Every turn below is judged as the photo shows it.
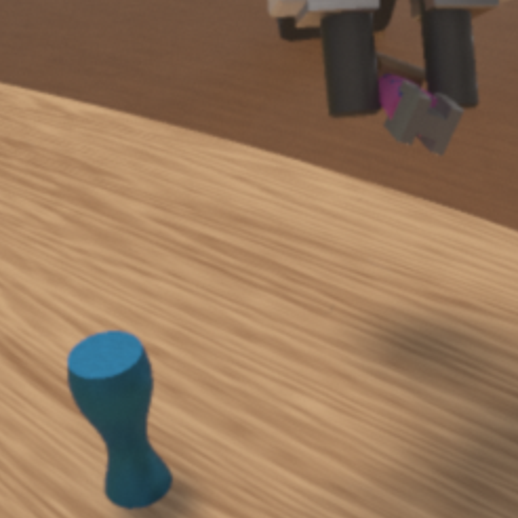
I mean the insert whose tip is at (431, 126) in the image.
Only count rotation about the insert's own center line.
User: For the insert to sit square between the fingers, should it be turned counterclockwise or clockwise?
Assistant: counterclockwise

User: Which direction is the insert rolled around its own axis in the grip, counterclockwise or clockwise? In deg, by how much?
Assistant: 22.6° clockwise
